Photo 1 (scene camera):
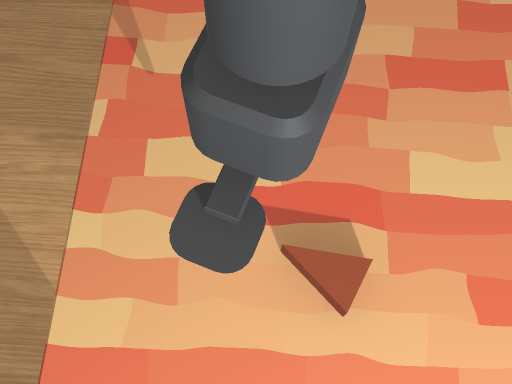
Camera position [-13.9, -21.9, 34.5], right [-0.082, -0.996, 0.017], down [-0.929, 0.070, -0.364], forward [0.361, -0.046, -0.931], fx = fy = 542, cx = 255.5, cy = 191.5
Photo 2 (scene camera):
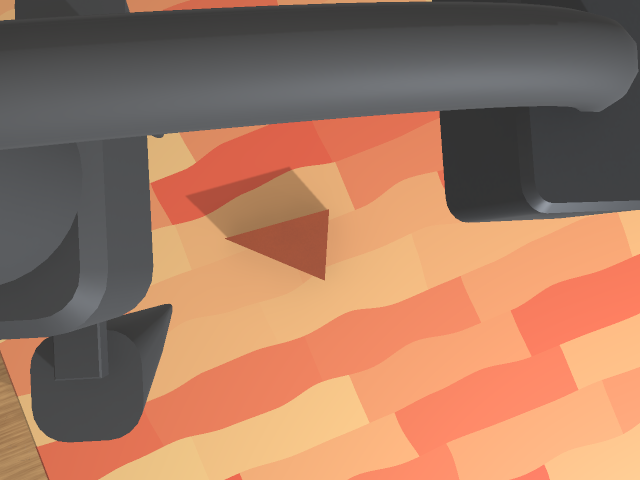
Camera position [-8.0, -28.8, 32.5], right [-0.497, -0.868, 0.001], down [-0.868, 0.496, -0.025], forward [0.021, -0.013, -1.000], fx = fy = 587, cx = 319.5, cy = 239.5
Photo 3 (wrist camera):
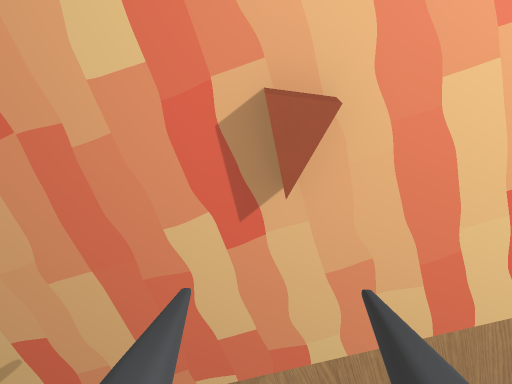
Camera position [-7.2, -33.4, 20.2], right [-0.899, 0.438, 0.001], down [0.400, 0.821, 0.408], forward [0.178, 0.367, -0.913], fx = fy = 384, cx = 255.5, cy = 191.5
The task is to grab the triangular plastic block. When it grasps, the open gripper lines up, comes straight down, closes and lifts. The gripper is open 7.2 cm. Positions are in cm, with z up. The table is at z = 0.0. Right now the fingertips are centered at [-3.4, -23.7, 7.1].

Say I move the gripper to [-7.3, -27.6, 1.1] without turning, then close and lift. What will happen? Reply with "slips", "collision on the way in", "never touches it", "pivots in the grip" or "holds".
holds
